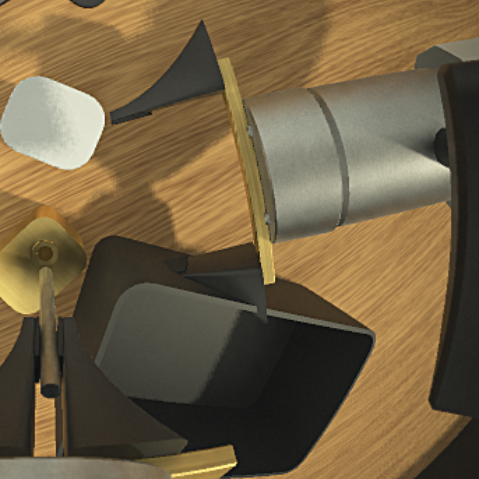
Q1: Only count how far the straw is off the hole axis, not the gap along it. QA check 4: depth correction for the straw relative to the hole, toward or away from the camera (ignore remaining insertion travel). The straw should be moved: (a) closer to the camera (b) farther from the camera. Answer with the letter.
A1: a

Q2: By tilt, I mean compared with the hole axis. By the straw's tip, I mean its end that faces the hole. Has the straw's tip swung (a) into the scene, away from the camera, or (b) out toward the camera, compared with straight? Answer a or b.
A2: b

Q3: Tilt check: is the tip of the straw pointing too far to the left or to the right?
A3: left

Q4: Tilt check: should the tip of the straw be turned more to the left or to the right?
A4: right
